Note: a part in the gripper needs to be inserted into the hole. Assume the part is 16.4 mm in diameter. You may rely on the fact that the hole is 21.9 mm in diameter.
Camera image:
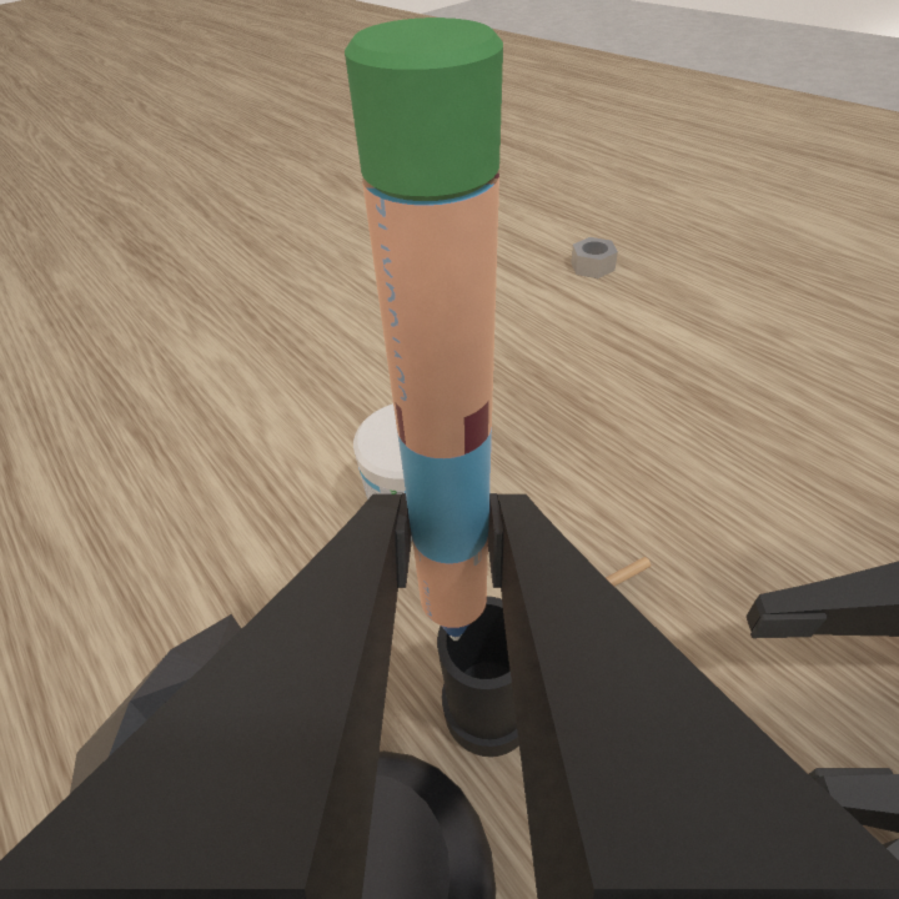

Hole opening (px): (485, 639)
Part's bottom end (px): (455, 637)
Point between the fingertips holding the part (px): (449, 518)
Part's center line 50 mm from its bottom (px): (450, 534)
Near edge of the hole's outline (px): (489, 679)
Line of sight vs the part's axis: 25°
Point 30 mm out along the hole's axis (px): (482, 585)
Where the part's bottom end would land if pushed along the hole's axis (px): (456, 640)
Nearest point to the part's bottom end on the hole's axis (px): (485, 637)

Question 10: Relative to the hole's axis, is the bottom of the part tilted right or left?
Left

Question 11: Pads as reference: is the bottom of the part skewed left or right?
Right

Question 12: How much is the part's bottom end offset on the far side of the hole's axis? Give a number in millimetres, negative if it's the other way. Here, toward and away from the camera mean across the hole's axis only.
+0.8

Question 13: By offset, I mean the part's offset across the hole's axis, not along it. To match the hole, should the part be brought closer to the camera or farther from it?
Closer
